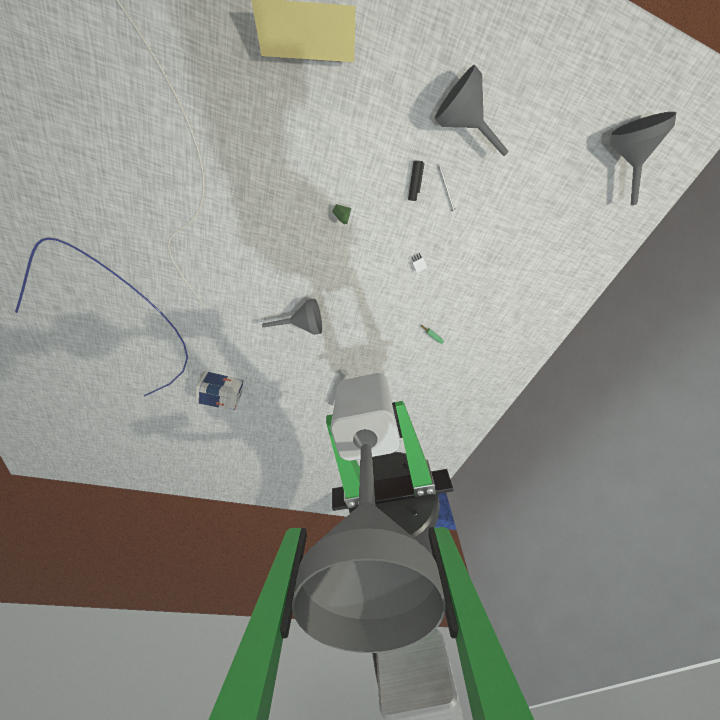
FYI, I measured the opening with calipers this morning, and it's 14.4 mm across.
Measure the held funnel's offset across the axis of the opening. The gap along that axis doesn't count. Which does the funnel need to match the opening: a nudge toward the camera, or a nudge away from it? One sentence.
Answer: It needs a nudge toward the camera.
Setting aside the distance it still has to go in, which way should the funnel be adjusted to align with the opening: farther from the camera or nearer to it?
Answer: Nearer
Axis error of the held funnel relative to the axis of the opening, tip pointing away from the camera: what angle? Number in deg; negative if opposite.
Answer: 0
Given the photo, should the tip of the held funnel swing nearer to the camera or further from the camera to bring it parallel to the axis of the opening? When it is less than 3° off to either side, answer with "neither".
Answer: neither
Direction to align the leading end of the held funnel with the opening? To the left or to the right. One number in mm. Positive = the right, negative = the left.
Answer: 0
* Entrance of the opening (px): (365, 439)
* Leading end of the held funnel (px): (366, 448)
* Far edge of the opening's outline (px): (365, 449)
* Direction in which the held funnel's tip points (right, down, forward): [0.01, -0.38, 0.93]
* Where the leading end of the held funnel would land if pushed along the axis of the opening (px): (366, 445)
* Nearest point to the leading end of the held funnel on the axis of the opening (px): (365, 442)
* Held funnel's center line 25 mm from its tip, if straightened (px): (366, 480)
